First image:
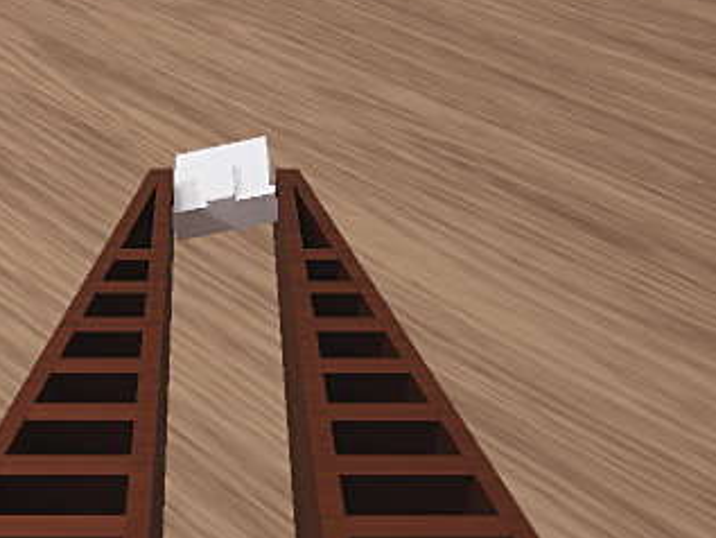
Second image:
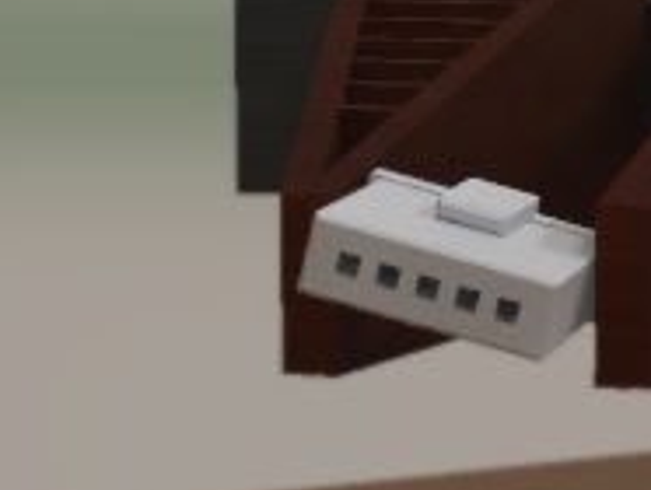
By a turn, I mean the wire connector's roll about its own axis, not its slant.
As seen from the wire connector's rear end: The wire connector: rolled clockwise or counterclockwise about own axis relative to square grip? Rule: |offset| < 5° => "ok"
counterclockwise
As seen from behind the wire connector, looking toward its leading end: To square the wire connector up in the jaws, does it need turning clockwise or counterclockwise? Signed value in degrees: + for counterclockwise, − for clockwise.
-14
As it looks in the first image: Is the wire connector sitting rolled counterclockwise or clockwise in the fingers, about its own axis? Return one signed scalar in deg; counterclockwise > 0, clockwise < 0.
14
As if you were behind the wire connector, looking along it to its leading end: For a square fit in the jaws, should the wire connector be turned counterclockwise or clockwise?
clockwise
